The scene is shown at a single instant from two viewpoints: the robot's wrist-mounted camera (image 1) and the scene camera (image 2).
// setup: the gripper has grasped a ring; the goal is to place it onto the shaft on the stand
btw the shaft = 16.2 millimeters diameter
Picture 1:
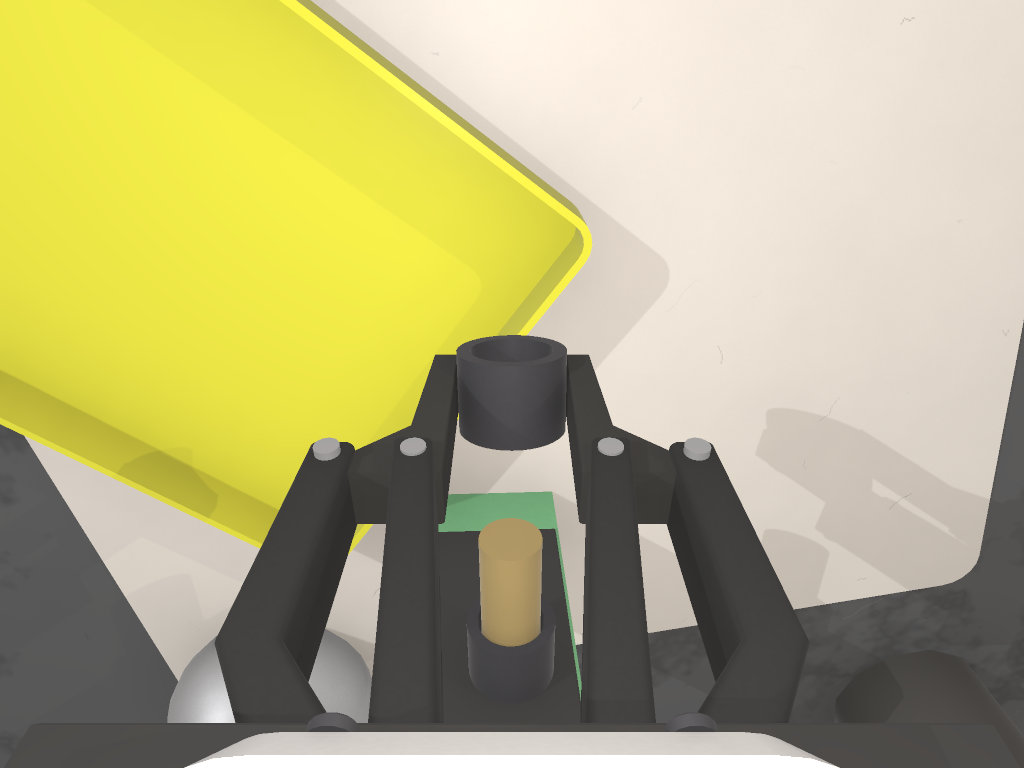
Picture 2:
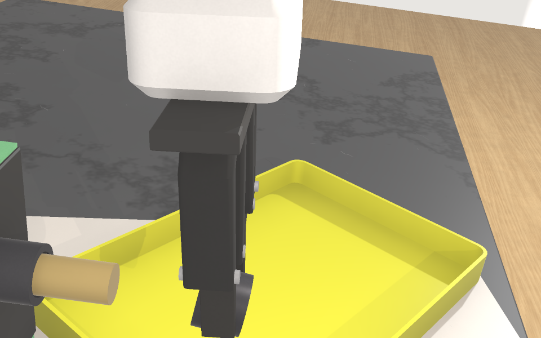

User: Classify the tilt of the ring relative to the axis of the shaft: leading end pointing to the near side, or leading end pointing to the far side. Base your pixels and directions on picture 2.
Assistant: Near side

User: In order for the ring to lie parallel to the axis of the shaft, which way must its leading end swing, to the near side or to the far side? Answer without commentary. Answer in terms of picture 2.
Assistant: Far side

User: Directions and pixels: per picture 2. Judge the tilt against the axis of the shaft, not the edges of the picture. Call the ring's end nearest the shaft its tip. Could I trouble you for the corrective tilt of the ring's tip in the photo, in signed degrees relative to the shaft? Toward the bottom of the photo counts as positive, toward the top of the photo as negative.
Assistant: +6°

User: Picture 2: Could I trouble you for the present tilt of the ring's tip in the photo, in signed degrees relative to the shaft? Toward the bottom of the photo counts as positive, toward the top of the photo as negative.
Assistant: -6°

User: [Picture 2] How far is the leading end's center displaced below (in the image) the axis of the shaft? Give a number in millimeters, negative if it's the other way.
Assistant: -1

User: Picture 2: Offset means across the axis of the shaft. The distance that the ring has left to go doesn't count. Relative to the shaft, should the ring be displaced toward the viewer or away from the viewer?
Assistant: Away from the viewer

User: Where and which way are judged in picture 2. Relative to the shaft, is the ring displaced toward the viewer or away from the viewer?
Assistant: Toward the viewer
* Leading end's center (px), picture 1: [512, 428]
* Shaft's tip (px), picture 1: [510, 538]
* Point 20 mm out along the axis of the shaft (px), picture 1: [510, 473]
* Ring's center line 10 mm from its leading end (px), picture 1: [512, 387]
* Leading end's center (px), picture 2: [198, 293]
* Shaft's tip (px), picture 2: [113, 284]
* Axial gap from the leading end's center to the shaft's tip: 33 mm
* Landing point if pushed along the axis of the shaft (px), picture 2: [113, 282]
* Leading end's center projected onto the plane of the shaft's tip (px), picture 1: [512, 541]
